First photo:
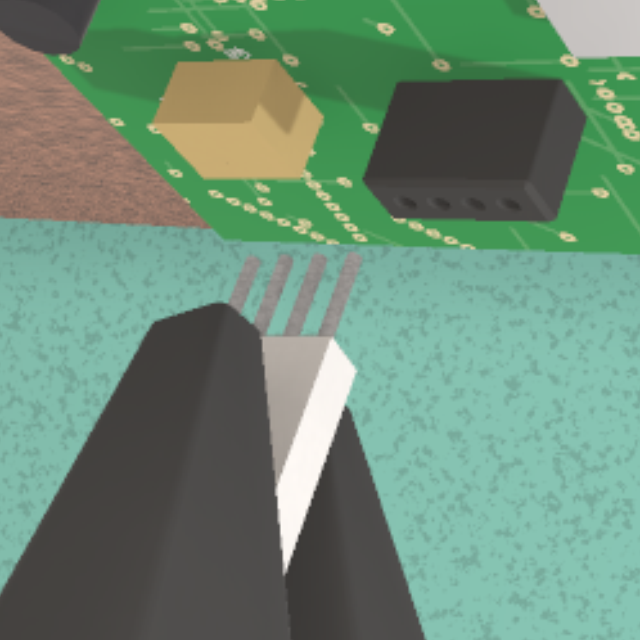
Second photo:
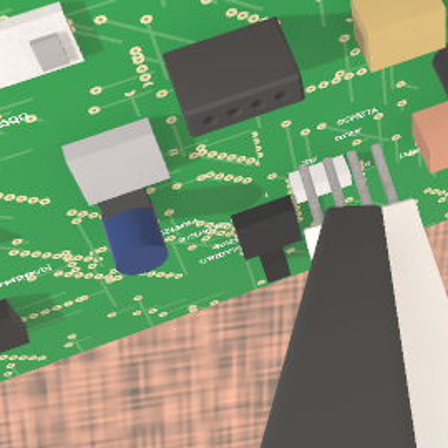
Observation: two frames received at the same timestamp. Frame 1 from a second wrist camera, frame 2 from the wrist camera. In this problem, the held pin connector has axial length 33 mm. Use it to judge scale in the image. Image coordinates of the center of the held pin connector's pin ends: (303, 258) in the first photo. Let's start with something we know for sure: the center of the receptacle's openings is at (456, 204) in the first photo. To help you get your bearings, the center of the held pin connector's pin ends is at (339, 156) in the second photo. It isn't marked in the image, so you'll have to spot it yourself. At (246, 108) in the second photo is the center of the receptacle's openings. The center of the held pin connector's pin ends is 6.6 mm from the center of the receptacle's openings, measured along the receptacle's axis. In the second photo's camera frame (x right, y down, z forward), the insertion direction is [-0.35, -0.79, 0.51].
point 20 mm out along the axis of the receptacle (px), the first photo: (362, 486)
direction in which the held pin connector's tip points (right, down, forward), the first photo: [0.32, -0.78, 0.54]
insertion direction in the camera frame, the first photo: [0.32, -0.85, 0.42]
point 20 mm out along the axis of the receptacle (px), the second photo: (311, 276)
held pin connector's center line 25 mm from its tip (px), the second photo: (413, 390)
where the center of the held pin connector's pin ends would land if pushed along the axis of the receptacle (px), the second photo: (317, 105)
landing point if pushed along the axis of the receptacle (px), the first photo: (335, 171)
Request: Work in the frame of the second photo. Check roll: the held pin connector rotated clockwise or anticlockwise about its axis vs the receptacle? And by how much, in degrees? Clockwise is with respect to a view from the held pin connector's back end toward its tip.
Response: 0°
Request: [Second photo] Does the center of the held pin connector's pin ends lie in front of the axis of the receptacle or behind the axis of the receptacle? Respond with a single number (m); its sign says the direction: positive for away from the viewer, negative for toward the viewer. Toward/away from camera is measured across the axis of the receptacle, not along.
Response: 0.0045
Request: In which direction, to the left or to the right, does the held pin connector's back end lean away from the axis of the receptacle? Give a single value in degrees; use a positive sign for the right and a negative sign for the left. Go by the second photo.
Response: -5
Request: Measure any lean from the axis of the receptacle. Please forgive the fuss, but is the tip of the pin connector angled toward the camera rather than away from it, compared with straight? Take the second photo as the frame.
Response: Yes
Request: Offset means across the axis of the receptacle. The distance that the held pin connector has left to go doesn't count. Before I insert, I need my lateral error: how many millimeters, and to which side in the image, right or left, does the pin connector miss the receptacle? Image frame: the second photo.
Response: 6.8 mm, right
